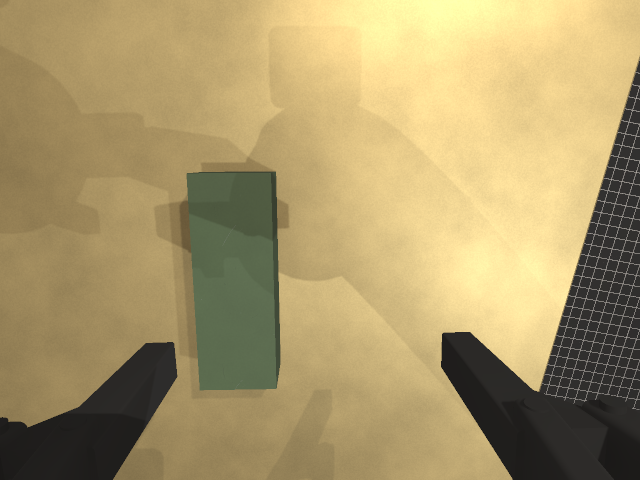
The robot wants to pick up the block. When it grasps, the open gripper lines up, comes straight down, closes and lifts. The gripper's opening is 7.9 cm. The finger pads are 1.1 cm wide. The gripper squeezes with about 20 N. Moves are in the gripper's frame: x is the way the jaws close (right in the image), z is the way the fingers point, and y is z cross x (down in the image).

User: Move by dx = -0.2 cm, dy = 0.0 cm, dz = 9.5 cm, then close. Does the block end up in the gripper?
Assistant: No.

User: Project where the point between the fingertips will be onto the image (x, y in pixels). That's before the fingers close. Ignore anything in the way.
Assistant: [306, 272]
